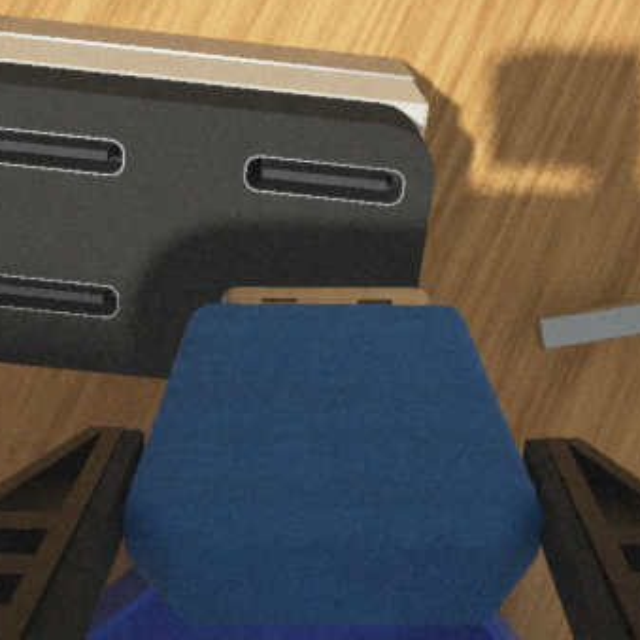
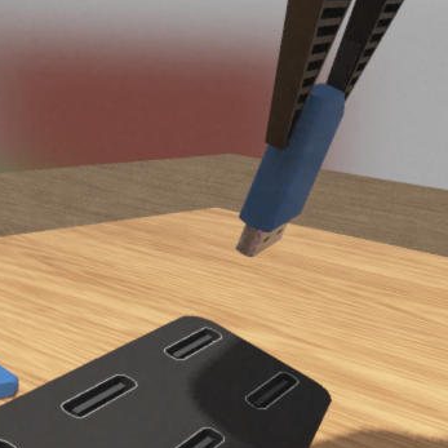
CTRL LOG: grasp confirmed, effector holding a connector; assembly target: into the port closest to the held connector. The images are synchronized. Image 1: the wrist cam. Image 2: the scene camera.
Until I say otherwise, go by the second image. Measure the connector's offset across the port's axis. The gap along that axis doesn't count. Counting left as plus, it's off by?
-7.2 mm
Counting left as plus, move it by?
7.2 mm
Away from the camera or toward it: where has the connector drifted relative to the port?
Toward it
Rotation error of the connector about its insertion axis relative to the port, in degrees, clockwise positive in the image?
-6
